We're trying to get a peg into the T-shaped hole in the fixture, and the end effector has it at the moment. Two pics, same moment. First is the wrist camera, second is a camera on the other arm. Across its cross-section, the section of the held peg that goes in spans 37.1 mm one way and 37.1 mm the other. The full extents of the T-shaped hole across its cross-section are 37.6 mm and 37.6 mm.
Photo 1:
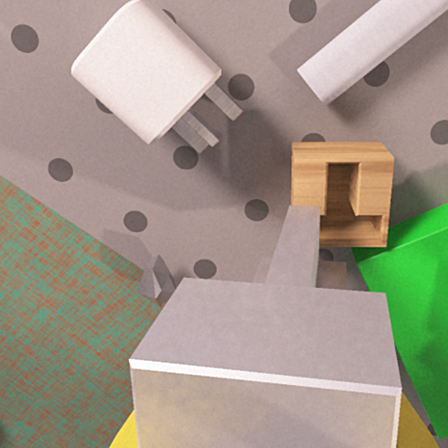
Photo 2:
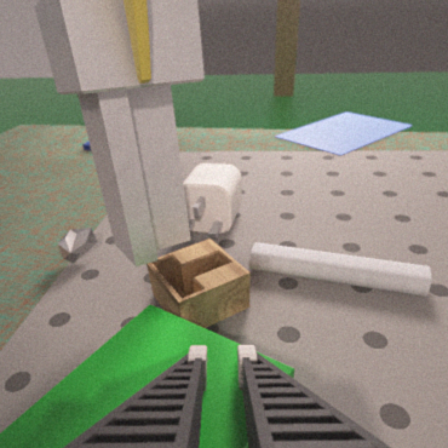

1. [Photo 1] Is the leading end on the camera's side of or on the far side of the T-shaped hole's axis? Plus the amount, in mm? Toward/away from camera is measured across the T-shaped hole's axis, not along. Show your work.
Photo 1: leading end at (303, 245), T-shaped hole at (341, 203)
Photo 2: leading end at (156, 245), T-shaped hole at (196, 267)
Let g be the gap along the axis, d the offset away from photo 1's camera, and s the offset to the right in photo 1
s ≈ -20.5 mm
In photo 1 it looks 11.7 mm out along the axis: 0.41 g + 0.9 d + 0.11 s = 11.7
In photo 2 it looks 14.4 mm out along the axis: 0.82 g - 0.36 d - 0.45 s = 14.4
Solving: g = 10.9 mm, d = 10.5 mm
So: far side, 10.5 mm

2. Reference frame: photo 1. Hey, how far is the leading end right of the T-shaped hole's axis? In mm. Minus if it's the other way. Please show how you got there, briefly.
Leading end at (303, 245), T-shaped hole at (341, 203)
Gap along the axis ≈ 11.0 mm
Pushed straight in, it lands at (302, 234)
Its miss has a component of 45.3 px left
Scale that way ≈ 2.21 px/mm
Offset = 45.3 / 2.21 = 20.5 mm
So: -20.5

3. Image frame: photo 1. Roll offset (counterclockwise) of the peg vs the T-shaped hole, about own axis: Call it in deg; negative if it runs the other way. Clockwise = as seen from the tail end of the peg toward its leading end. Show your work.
Across its leading end, its midline runs from (262, 243) to (346, 248)
Matched to the T-shaped hole, that would run from (262, 243) to (346, 248)
So it's rolled about 0°
So: 0

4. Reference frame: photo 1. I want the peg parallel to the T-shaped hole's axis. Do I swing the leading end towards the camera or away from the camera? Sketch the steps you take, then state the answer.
Leading end at (303, 245)
50 mm back along its center line: (291, 310)
If it were straight, that would be at (313, 317)
The difference has a component of 10.3 px towards the camera
At about 2.55 px/mm, that's 10.3 / 2.55 = 4.0 mm
Its tail end leans asin(4.0 / 50) = 5° that way, so its leading end points away from the camera
So: towards

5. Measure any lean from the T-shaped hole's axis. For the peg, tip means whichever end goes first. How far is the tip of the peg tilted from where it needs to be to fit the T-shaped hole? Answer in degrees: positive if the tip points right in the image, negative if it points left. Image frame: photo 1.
+7°

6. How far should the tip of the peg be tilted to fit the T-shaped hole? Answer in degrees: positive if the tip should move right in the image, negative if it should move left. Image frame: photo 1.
-7°

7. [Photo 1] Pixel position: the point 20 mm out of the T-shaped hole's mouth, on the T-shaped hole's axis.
(348, 223)

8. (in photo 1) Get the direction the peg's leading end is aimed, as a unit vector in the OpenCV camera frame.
[0.14, -0.28, 0.95]

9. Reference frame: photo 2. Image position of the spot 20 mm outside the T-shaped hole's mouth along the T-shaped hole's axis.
(192, 236)

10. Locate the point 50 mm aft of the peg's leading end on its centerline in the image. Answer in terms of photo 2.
(139, 152)

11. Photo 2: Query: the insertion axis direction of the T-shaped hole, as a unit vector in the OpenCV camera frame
[0.05, 0.77, 0.63]

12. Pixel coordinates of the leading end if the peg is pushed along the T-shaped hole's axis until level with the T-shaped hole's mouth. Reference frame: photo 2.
(159, 261)
